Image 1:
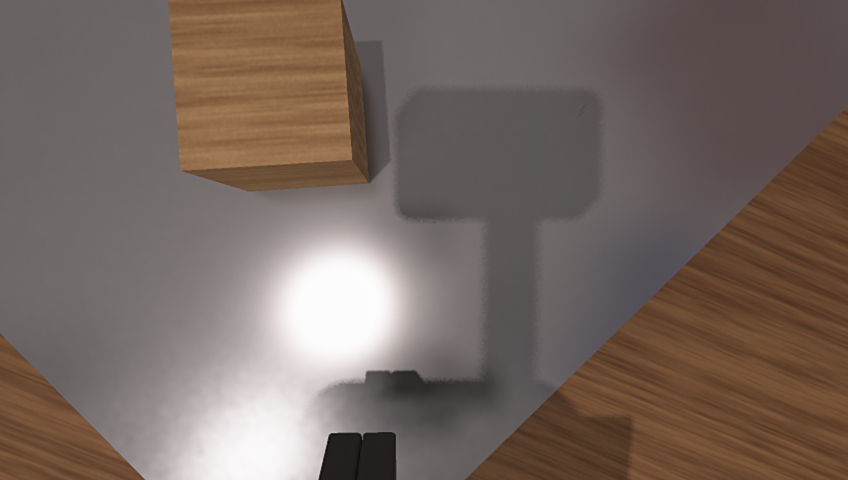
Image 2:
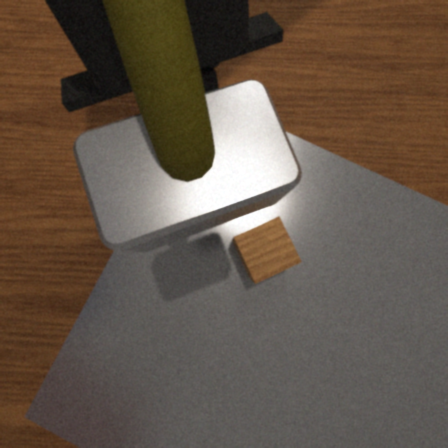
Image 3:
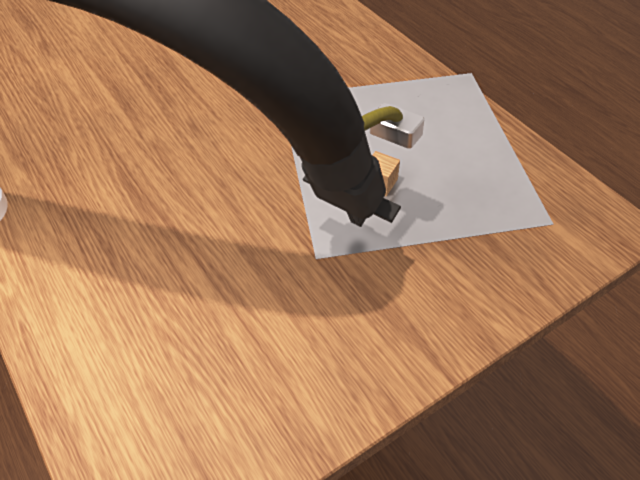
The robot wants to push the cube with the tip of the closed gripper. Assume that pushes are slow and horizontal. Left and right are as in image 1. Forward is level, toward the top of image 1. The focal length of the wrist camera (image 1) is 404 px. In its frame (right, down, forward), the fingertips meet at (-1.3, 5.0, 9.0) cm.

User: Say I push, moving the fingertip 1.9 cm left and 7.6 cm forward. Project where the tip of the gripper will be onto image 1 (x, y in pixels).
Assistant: (279, 122)

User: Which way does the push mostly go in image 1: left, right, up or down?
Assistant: up

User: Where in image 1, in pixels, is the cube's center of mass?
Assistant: (286, 108)

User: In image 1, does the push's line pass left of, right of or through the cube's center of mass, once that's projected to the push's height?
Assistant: Through it

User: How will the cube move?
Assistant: It slides along with almost no turn.

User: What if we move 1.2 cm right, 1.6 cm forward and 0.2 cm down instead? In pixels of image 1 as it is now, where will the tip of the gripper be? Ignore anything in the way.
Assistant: (419, 388)
